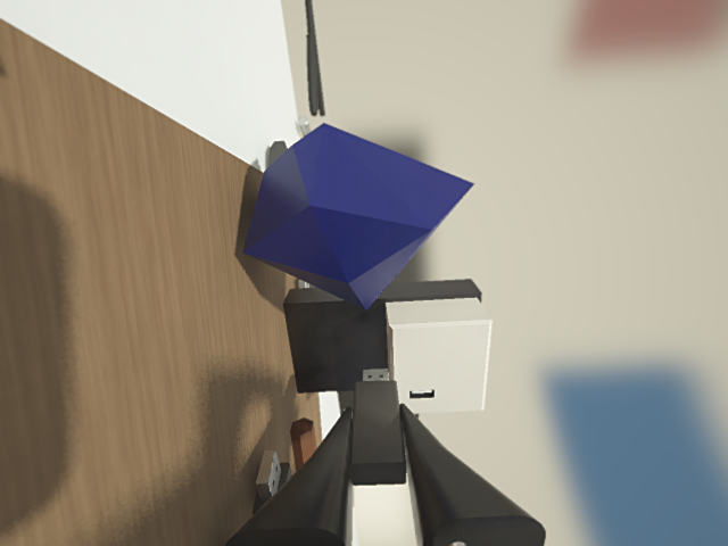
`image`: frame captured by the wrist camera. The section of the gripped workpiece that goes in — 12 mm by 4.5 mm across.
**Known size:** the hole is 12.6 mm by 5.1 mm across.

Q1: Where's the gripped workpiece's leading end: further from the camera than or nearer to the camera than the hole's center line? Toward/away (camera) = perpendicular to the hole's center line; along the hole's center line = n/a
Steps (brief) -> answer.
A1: Leading end at [375, 372], hole at [421, 394]
Gap along the axis ≈ 0.3 mm
Pushed straight in, it lands at [375, 372]
Its miss has a component of 27.9 px nearer to the camera
Scale that way ≈ 1.65 px/mm
Offset = 27.9 / 1.65 = 16.9 mm
Answer: Nearer
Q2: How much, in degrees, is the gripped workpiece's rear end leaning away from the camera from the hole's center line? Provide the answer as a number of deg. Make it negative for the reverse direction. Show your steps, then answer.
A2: Leading end at [375, 372]
50 mm back along its center line: [378, 464]
If it were straight, that would be at [381, 466]
The difference has a component of 2.5 px nearer to the camera
At about 2.09 px/mm, that's 2.5 / 2.09 = 1.2 mm
Its rear end leans asin(1.2 / 50) = 1° that way, so its leading end points further from the camera
Answer: -1
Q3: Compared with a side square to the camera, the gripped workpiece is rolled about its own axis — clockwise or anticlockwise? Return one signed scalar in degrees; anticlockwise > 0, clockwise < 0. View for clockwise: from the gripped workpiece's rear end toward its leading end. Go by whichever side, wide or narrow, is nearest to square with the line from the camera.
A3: 2
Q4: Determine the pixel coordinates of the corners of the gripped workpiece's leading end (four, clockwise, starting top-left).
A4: [362, 369], [387, 368], [388, 376], [363, 377]
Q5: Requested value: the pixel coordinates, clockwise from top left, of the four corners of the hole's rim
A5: [409, 390], [434, 389], [434, 397], [409, 399]
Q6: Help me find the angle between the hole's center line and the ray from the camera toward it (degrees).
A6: 42
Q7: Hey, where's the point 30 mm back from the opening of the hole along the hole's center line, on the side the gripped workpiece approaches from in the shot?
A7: [433, 445]
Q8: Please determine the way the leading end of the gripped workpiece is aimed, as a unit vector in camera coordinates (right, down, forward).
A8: [0.01, -0.36, 0.93]
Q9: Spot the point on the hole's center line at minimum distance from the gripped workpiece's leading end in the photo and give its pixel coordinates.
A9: [422, 394]
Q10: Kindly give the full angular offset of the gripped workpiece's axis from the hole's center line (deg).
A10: 2
